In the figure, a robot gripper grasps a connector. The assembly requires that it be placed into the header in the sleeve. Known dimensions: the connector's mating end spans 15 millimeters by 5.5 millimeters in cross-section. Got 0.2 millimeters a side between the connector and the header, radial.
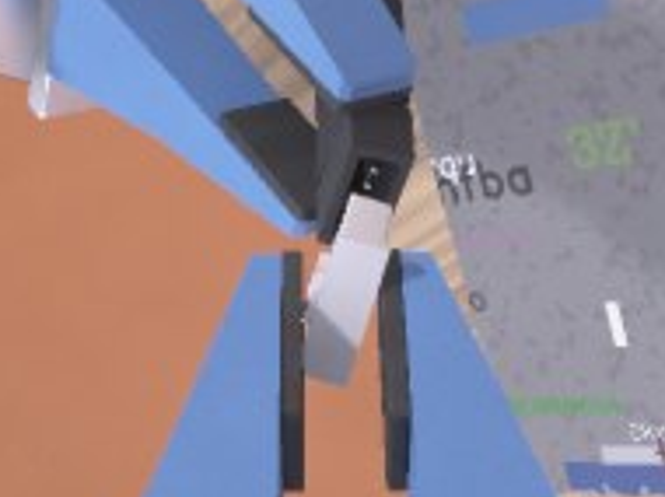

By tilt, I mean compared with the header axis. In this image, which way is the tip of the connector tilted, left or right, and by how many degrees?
Right, 4 degrees

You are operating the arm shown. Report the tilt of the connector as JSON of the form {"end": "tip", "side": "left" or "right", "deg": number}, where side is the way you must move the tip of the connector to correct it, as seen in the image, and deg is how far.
{"end": "tip", "side": "left", "deg": 4}

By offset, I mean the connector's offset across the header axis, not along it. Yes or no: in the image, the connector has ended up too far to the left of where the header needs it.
Yes

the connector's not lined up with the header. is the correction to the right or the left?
to the right

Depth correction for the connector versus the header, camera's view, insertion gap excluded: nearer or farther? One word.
farther

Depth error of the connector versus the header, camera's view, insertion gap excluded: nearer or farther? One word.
nearer

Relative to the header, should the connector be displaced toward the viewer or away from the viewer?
Away from the viewer

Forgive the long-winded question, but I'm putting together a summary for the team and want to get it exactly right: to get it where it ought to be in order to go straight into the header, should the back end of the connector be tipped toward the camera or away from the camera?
Away

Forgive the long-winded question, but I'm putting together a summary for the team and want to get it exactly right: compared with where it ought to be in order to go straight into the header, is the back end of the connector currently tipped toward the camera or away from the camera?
Toward

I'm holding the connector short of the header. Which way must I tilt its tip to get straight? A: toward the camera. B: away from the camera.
A

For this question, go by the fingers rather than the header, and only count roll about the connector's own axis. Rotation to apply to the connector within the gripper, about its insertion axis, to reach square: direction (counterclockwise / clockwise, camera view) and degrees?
counterclockwise, 17°

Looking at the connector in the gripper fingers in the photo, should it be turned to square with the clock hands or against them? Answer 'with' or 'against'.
against
